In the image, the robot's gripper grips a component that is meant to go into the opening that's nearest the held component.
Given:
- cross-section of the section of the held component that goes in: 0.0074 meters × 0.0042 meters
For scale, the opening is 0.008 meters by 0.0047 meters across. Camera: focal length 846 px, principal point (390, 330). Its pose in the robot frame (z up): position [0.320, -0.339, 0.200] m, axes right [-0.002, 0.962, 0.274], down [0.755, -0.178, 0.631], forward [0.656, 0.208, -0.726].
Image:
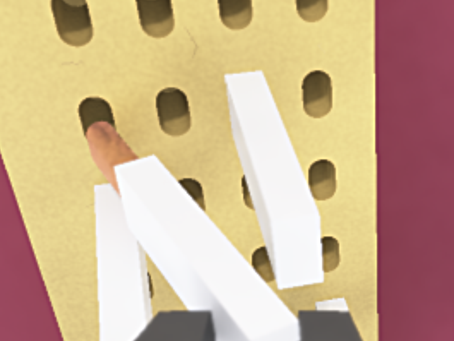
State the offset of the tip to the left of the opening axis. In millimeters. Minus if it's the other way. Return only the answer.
-0.5

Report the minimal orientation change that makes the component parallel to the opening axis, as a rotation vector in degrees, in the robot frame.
[17, -1, 0]

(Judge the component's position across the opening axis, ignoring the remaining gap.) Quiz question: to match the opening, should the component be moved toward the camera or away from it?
Toward it

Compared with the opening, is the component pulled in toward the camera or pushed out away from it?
Pushed out

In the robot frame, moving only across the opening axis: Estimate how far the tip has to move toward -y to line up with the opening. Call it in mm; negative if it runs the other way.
0.0

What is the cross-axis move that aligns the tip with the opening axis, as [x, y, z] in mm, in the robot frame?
[-3.0, 0.0, 0.0]

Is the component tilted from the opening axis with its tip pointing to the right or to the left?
left

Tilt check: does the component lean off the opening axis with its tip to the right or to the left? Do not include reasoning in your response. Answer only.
left

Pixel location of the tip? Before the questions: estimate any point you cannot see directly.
(102, 143)

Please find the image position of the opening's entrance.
(97, 121)

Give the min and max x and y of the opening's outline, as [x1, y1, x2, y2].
[78, 96, 116, 145]

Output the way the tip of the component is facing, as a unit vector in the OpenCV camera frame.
[-0.55, -0.56, 0.62]

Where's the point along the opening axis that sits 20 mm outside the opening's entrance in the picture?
(101, 190)

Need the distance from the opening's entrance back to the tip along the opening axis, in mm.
1.1 mm

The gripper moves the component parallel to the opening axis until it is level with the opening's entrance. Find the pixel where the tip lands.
(102, 139)
